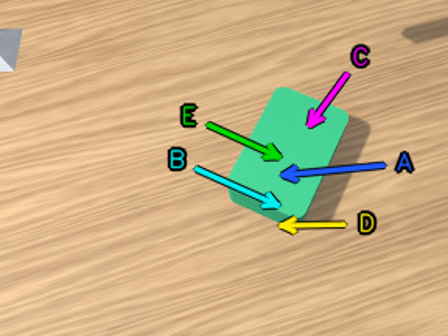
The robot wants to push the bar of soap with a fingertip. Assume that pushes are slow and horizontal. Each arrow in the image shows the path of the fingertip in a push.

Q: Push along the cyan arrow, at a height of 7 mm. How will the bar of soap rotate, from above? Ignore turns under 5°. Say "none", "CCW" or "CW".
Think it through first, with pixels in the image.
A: The push goes from (196, 169) to (277, 205).
In the image, it goes mostly right.
The center of mass is at (288, 156).
The push's line passes below the center of mass.
Pushing right, below the center of mass, turns it counterclockwise.
Answer: CCW
